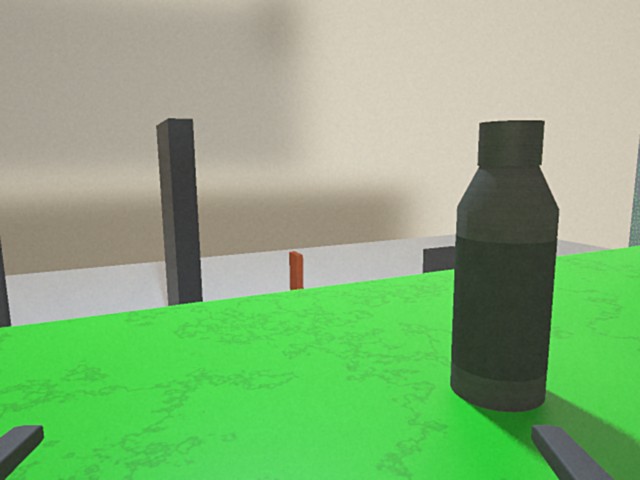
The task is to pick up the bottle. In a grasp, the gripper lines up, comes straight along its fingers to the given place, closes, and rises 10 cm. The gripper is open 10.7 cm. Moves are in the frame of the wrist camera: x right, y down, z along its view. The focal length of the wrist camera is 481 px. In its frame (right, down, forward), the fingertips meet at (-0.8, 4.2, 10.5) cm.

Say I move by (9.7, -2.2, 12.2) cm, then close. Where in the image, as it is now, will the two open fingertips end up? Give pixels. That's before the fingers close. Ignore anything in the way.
(395, 282) and (623, 281)

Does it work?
Yes

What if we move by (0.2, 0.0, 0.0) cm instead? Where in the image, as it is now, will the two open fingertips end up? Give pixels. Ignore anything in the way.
(51, 431) and (539, 431)

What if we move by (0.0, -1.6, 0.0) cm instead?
(43, 359) and (530, 358)

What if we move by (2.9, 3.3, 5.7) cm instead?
(225, 462) and (543, 462)

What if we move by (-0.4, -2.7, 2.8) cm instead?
(87, 295) and (471, 294)

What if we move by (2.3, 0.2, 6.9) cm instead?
(216, 361) and (511, 361)

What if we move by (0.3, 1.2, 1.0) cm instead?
(80, 465) and (527, 466)

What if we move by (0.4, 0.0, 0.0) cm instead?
(60, 432) and (547, 432)
